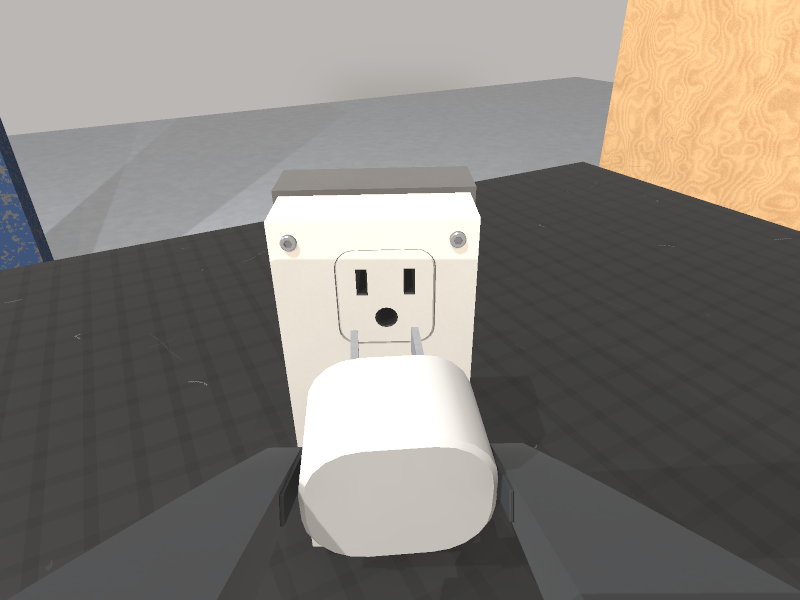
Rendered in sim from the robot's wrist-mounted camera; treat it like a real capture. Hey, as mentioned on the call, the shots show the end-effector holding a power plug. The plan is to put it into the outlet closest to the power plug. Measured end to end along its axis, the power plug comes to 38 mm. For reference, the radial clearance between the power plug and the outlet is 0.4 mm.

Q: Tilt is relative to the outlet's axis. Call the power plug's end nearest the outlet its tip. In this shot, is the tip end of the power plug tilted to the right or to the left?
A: It's tilted to the left.

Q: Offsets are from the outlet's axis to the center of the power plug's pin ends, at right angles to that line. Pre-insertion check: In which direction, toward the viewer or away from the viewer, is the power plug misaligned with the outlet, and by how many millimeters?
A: Toward the viewer, 2.6 mm

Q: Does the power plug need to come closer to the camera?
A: No.

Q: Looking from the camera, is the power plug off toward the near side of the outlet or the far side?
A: Near side
